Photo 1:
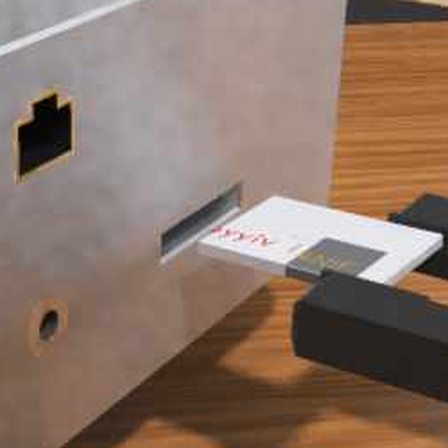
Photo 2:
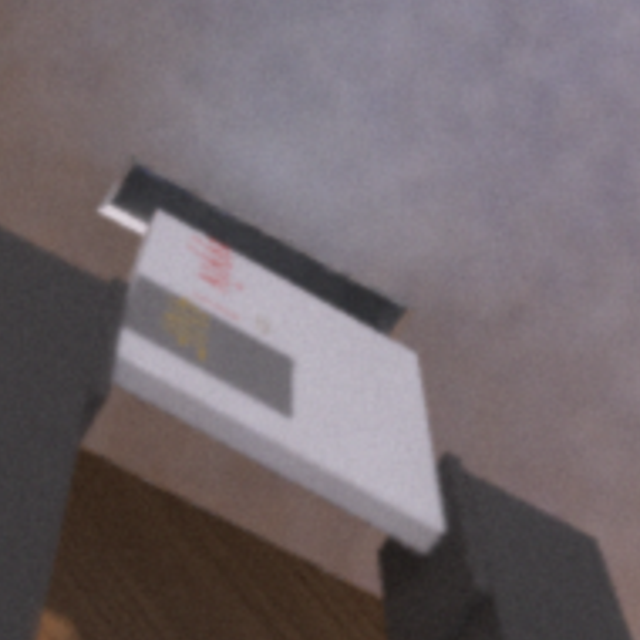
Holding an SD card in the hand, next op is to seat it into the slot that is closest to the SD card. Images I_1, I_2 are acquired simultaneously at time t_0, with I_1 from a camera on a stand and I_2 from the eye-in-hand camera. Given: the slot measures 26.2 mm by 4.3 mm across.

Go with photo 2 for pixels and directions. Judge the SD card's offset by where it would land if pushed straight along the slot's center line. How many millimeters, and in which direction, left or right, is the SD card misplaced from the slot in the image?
1.7 mm, right
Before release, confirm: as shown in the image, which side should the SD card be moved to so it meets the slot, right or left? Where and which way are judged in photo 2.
Left
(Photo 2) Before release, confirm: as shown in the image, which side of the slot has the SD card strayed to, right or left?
Right
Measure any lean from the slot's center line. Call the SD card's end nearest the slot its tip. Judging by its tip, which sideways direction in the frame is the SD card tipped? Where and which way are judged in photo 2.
Right
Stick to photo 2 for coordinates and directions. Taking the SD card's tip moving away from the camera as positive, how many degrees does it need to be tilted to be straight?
-4°
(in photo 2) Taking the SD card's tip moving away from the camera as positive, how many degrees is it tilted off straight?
4°
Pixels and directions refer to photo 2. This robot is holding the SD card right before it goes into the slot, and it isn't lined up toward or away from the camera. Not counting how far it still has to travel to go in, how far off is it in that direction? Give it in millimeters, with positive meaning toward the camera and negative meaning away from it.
-0.7 mm
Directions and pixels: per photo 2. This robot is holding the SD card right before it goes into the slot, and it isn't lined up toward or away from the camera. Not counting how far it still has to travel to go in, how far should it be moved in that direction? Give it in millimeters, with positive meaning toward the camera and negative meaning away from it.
+0.7 mm
